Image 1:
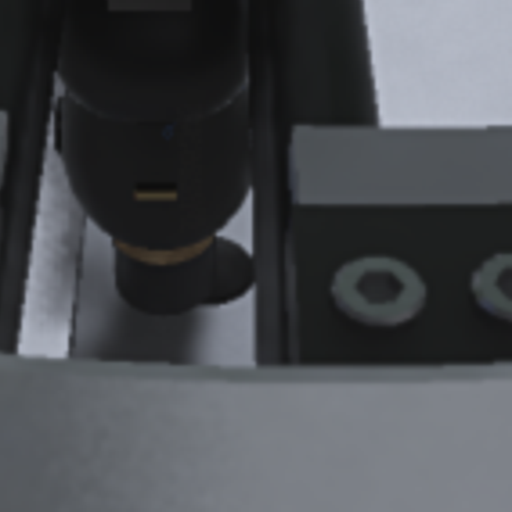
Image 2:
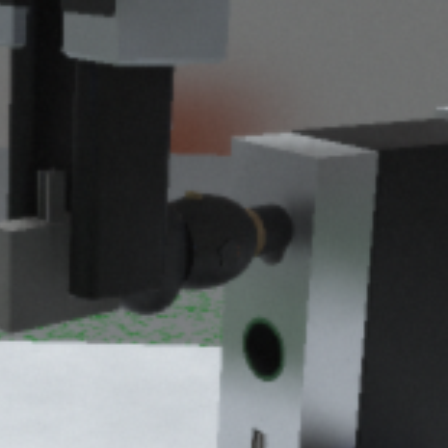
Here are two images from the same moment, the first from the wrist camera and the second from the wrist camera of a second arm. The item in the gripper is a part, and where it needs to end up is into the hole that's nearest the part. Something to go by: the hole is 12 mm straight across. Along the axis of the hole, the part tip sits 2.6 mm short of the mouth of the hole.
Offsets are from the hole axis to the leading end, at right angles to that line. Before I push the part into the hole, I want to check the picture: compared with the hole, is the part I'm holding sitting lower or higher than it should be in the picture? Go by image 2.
higher

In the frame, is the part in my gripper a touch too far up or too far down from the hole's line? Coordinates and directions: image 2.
up

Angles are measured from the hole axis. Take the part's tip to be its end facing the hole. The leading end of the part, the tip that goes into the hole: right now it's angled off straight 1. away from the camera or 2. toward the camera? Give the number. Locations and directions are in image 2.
1

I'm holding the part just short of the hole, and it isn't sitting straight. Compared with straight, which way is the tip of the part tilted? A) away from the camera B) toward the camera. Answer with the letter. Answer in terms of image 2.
A

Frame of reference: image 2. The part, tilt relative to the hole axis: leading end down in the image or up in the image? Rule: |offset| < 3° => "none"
none

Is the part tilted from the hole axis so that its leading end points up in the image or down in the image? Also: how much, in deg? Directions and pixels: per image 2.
Up, 2°

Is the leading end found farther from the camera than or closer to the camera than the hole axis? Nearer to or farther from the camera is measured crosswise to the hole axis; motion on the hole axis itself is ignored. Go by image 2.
Closer
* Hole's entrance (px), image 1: (206, 269)
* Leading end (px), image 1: (165, 281)
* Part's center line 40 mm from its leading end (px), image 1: (156, 26)
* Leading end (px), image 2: (276, 227)
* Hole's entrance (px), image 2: (269, 240)
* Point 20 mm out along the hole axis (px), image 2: (204, 250)
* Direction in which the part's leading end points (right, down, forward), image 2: [0.76, -0.14, 0.63]
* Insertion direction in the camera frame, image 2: [0.82, -0.12, 0.56]
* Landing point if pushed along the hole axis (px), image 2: (284, 226)
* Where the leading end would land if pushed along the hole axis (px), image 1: (163, 294)

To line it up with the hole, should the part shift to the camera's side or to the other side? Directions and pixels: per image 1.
the other side

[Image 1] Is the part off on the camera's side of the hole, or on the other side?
the camera's side

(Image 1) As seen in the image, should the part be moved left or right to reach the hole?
Right

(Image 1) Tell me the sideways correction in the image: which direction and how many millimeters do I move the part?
Right, 5 mm
